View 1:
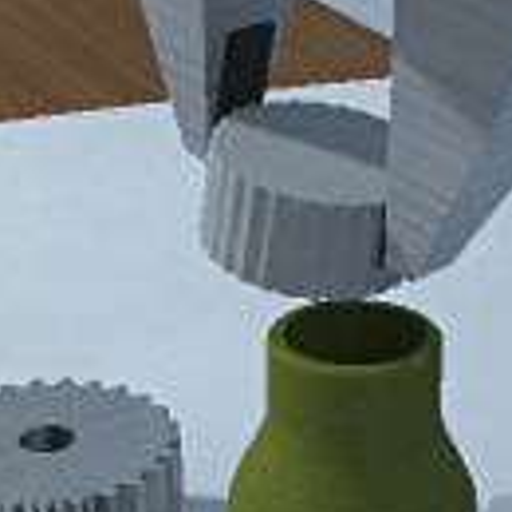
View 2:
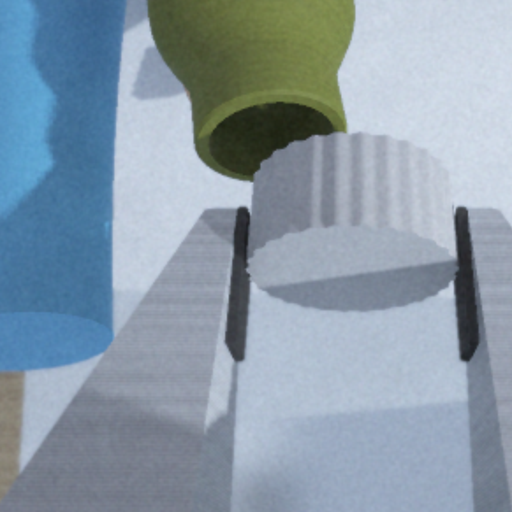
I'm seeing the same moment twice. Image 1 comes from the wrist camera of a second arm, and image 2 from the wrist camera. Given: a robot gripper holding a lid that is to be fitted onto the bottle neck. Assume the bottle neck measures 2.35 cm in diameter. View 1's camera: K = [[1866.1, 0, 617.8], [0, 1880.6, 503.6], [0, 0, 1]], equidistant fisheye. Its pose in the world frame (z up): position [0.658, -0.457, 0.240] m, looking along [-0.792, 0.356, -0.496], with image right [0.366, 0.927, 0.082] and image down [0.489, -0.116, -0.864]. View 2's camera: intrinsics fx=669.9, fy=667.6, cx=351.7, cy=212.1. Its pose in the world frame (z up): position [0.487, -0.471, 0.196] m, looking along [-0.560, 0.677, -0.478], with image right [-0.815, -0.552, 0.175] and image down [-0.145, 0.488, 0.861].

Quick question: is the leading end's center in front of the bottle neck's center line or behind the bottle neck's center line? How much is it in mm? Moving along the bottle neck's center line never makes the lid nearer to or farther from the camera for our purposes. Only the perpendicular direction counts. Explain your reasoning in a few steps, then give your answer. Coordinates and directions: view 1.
View 1: leading end at (308, 242), bottle neck at (355, 333)
View 2: leading end at (352, 190), bottle neck at (272, 142)
Let g be the gap along the axis, d the offset away from view 1's camera, and s the offset to the right in view 1
s ≈ -6.5 mm
In view 1 it looks 12.0 mm out along the axis: 0.91 g + 0.42 d + 0.01 s = 12.0
In view 2 it looks 10.7 mm across the axis (right is positive): 0.68 d - 0.73 s = 10.7
Solving: g = 9.2 mm, d = 8.8 mm
Answer: 8.8 mm behind

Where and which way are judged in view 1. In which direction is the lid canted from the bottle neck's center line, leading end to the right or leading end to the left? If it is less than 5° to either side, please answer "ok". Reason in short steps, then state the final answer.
Leading end at (308, 242)
10 mm back along its center line: (318, 176)
If it were straight, that would be at (309, 172)
The difference has a component of 9.7 px to the right
At about 7.59 px/mm, that's 9.7 / 7.59 = 1.3 mm
Its tail end leans asin(1.3 / 10) = 7° that way, so its leading end points to the left
Answer: Left

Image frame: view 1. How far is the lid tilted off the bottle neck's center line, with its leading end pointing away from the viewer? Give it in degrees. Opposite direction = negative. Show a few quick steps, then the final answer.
Leading end at (308, 242)
10 mm back along its center line: (318, 176)
If it were straight, that would be at (309, 172)
The difference has a component of 3.2 px toward the viewer
At about 2.64 px/mm, that's 3.2 / 2.64 = 1.2 mm
Its tail end leans asin(1.2 / 10) = 7° that way, so its leading end points away from the viewer
Answer: 7
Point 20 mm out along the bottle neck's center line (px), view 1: (358, 190)
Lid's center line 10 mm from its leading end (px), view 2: (352, 249)
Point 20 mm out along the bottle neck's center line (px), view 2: (289, 259)
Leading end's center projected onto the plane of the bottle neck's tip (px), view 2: (341, 140)
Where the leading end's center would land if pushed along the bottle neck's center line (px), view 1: (307, 305)

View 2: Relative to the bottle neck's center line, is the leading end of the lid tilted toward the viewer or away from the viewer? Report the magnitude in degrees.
1° away

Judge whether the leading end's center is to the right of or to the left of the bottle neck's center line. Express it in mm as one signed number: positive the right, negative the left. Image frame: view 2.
10.6

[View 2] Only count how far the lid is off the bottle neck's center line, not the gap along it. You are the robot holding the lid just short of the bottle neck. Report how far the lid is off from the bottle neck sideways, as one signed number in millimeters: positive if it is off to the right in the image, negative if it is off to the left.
+10.6 mm
